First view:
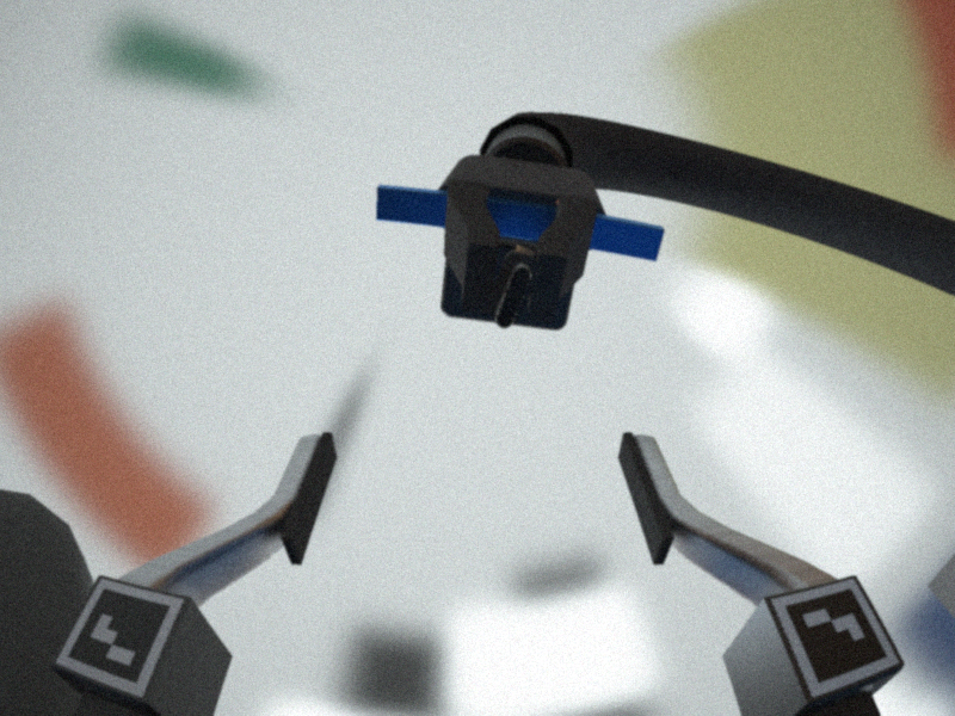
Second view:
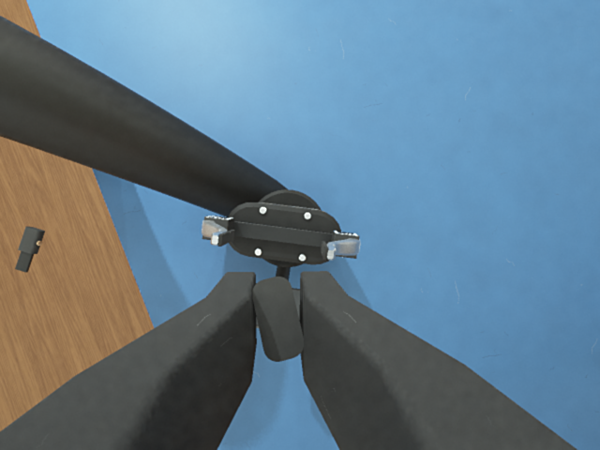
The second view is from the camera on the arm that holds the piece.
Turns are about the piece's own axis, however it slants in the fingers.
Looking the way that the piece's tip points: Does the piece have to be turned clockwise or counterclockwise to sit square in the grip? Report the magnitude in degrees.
Clockwise, 13°
